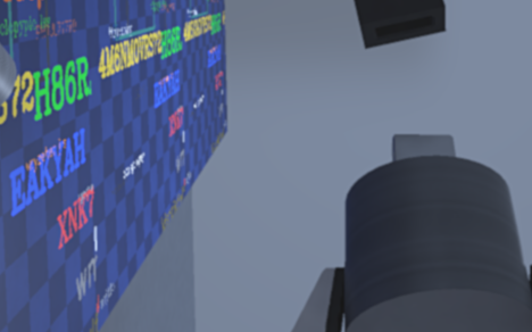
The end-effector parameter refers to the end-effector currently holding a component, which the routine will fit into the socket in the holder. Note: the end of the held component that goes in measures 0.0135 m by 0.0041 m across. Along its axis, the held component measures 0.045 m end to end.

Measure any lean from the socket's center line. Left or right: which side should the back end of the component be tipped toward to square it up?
Right
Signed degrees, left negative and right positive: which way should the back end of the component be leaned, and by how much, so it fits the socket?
+6°
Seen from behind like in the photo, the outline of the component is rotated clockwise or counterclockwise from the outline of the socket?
clockwise
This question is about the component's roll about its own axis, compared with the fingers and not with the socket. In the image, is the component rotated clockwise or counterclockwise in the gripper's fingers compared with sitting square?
clockwise
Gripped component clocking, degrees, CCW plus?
-8°
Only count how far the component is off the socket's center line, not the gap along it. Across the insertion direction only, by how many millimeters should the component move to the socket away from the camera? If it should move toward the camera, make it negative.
-3.9 mm
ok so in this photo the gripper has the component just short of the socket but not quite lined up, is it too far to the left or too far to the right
too far to the left
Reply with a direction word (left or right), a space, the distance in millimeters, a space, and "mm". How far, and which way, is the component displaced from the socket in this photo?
left 2.7 mm
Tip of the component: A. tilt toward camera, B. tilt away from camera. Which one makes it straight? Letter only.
A
